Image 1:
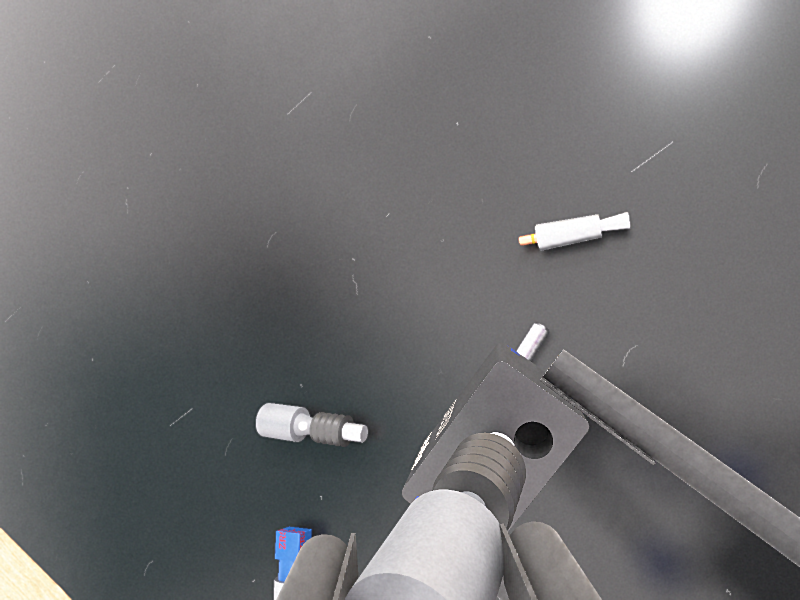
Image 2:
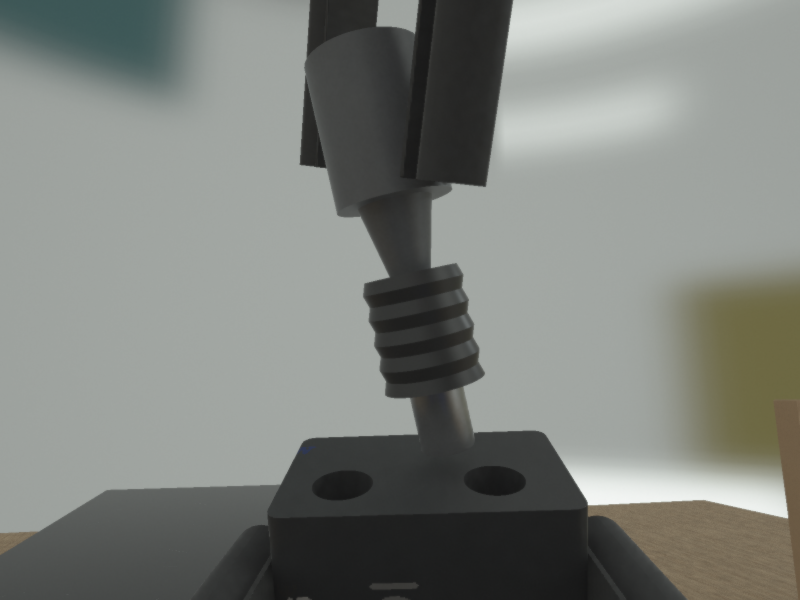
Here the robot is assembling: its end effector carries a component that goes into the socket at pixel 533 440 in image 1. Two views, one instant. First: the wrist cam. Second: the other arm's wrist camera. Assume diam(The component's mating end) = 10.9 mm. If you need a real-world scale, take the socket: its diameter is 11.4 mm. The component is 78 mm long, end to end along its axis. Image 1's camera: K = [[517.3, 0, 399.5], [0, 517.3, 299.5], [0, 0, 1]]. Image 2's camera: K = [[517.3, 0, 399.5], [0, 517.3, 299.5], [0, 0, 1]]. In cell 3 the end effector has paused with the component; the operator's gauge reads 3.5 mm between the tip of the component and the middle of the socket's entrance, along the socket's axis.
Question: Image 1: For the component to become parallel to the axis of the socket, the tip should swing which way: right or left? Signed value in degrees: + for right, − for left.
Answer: -11

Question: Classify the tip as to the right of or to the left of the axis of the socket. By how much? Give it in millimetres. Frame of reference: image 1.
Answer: 11 mm left

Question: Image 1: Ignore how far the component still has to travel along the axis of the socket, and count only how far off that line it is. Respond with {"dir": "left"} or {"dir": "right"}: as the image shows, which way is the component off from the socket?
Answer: {"dir": "left"}

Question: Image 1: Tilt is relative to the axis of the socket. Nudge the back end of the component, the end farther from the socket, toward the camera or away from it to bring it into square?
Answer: Toward the camera

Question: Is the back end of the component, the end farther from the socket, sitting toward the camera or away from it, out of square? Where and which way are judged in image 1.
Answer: Away from it

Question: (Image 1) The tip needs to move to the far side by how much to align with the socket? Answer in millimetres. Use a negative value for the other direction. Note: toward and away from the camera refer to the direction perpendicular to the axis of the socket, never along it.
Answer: -1

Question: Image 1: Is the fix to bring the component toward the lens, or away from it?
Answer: Toward the lens, 1 mm.
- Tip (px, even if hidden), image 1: [497, 449]
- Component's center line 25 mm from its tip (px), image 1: [479, 488]
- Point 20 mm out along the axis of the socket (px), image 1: [538, 464]
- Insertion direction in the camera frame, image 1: [0.19, -0.05, 0.98]
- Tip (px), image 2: [448, 446]
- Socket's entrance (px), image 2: [494, 479]
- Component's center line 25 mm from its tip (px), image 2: [421, 324]
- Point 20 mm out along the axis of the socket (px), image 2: [492, 375]
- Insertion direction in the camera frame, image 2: [0.05, 0.99, 0.14]
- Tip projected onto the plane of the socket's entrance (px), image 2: [449, 463]
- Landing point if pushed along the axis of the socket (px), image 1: [497, 445]
